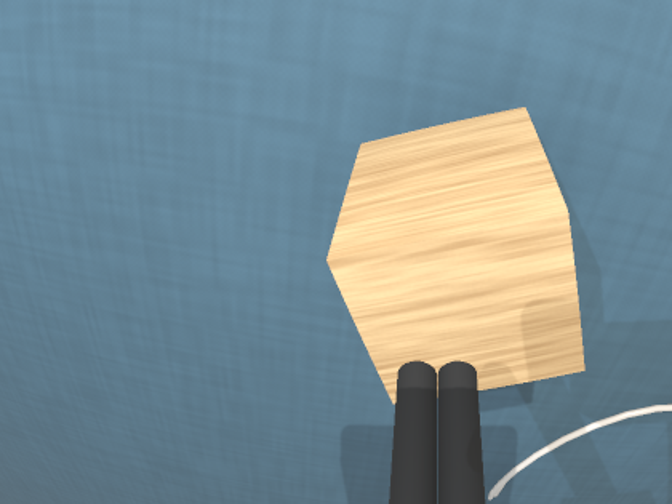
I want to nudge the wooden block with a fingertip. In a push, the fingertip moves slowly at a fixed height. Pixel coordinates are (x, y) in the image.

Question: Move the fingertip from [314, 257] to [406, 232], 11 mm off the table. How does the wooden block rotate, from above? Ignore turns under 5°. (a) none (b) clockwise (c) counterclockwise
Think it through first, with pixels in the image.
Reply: In the image, it goes mostly right.
The center of mass is at [463, 247]. Projected to the push's height, it's at [461, 212].
The push's line passes through the center of mass.
Pushing right, through the center of mass, slides it with almost no turn.
Answer: a
